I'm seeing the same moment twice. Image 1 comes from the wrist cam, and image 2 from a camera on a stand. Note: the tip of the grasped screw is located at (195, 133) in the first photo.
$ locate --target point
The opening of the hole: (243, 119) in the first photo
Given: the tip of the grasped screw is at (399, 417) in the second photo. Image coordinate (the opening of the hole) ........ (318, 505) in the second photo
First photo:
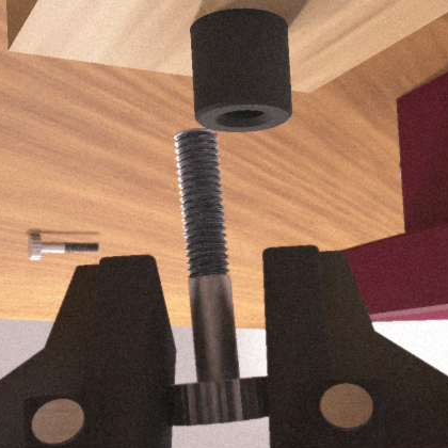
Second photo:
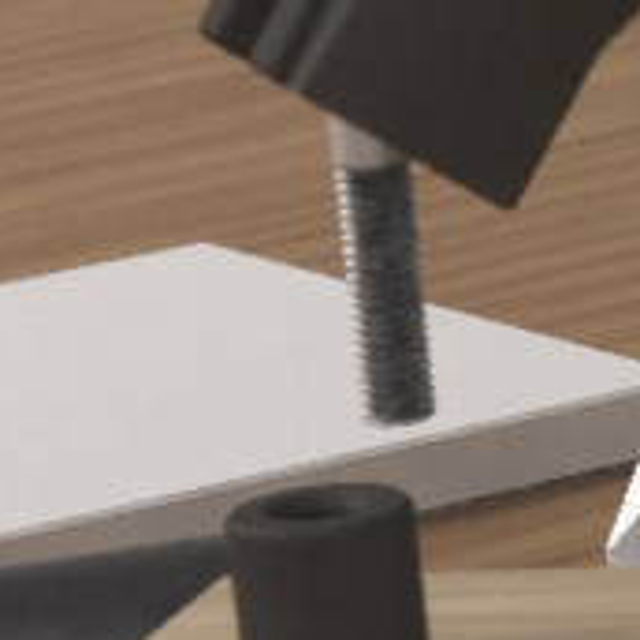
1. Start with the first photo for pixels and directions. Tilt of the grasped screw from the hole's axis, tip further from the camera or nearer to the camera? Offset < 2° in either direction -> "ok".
ok

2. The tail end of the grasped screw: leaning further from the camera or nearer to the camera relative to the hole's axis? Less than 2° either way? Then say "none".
none

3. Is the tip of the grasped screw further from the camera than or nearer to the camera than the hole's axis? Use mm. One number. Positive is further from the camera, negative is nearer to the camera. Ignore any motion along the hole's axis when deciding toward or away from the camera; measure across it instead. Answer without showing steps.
-6.5

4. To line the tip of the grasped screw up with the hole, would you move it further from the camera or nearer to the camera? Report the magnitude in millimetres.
Further, 6.5 mm

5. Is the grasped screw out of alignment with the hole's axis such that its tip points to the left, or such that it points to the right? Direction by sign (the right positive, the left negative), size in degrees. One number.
-2
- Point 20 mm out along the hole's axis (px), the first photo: (252, 282)
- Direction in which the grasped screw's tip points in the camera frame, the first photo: [-0.10, -0.99, 0.05]
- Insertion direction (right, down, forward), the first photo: [-0.05, -1.00, 0.05]
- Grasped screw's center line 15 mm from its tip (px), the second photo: (374, 183)
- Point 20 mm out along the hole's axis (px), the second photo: (278, 185)
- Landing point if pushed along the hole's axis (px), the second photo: (405, 470)
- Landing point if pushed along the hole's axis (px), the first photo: (194, 103)
